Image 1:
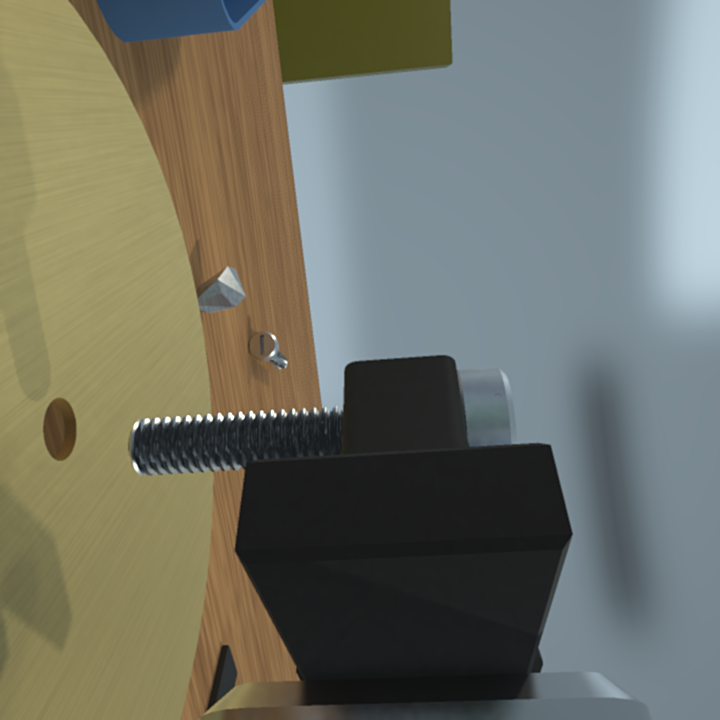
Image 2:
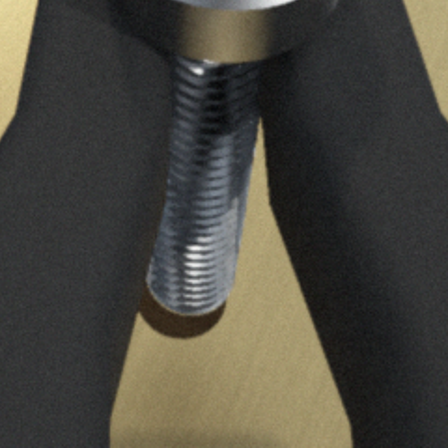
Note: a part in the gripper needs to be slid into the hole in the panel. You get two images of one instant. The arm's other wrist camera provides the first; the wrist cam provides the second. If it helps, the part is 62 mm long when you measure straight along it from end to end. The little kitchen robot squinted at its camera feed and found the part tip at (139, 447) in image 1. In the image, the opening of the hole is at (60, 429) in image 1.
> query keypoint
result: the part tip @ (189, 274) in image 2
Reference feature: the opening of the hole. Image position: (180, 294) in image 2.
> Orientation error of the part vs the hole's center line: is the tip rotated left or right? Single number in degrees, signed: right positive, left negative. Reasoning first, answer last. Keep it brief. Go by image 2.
Tip at (189, 274)
30 mm back along its center line: (204, 129)
If it were straight, that would be at (204, 129)
The difference has a component of 0.2 px right
At about 10.82 px/mm, that's 0.2 / 10.82 = 0.0 mm
Its back end leans asin(0.0 / 30) = 0° that way
Final answer: 0

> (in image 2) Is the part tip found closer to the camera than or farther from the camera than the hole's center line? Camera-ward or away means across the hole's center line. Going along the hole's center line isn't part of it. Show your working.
Image 2: tip at (189, 274), hole at (180, 294)
Image 1: tip at (139, 447), hole at (60, 429)
Let g be the gap along the axis, d the offset away from image 2's camera, and s the offset to the right in image 2
s ≈ 0.8 mm
In image 2 it looks 2.1 mm out along the axis: 0.42 g + 0.91 d - 0.01 s = 2.1
In image 1 it looks 12.2 mm out along the axis: 0.88 g + 0.34 d + 0.34 s = 12.2
Solving: g = 15.4 mm, d = -4.8 mm
Final answer: closer

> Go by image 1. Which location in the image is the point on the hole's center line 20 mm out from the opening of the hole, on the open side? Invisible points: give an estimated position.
(170, 422)

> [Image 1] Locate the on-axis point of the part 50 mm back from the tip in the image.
(433, 429)

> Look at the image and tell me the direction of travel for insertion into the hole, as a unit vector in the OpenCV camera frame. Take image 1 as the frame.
[-0.99, 0.07, 0.08]

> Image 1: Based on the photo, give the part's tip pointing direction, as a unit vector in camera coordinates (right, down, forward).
[-0.99, 0.07, 0.08]

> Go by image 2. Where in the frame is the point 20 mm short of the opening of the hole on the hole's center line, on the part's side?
(188, 214)

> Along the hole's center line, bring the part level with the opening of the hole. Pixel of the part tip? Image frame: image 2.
(183, 333)

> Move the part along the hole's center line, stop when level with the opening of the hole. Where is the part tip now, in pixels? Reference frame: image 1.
(52, 452)
